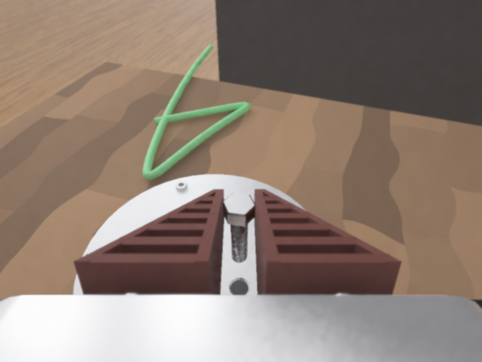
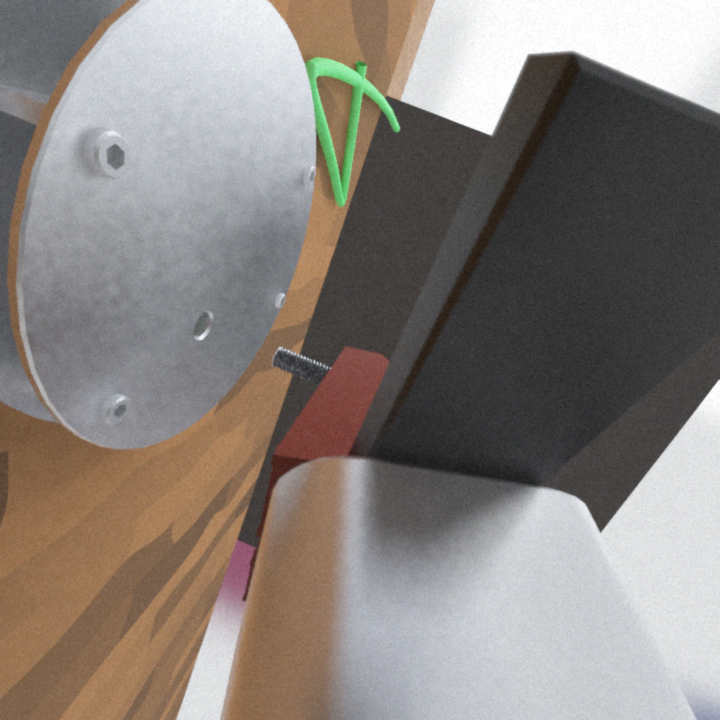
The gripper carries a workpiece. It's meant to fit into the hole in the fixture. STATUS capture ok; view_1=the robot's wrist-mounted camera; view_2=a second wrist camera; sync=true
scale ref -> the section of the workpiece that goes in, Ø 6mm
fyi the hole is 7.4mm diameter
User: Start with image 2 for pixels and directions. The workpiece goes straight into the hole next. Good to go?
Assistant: Yes. It's lined up and straight, so guide it straight in.
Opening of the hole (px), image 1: (239,287)
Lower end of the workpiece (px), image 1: (239,256)
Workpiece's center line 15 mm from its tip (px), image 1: (239,230)
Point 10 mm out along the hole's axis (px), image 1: (239,274)
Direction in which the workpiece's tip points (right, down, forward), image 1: [0.00, 0.73, 0.68]
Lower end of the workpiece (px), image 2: (276,356)
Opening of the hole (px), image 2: (203,325)
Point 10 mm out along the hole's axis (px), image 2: (236,339)
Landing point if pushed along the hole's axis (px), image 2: (203,325)
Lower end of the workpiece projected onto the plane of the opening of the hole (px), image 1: (239,287)
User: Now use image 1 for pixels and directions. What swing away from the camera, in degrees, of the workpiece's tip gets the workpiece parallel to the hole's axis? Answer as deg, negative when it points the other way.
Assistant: 0.0
